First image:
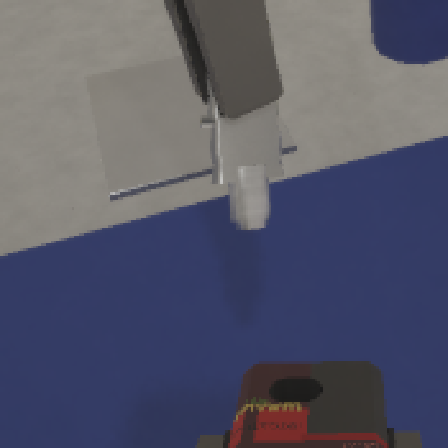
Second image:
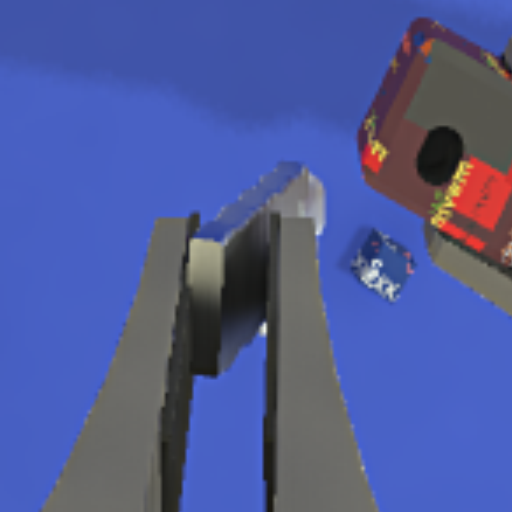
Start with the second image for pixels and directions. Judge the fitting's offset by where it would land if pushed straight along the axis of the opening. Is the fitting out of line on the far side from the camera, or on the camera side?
On the camera side, 6 mm.
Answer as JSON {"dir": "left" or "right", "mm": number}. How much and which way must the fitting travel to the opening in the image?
{"dir": "right", "mm": 23}
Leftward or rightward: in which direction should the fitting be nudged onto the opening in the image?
Rightward
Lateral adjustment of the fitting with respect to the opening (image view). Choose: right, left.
Right
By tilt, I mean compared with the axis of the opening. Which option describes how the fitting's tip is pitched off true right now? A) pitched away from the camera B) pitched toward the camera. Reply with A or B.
A
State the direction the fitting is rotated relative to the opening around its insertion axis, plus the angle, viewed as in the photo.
counterclockwise, 28°
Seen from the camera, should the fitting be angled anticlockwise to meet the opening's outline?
No
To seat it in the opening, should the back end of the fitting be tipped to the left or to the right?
right
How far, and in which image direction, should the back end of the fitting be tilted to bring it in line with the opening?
17° to the right
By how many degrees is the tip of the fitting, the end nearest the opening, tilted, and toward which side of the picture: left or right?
17° to the right
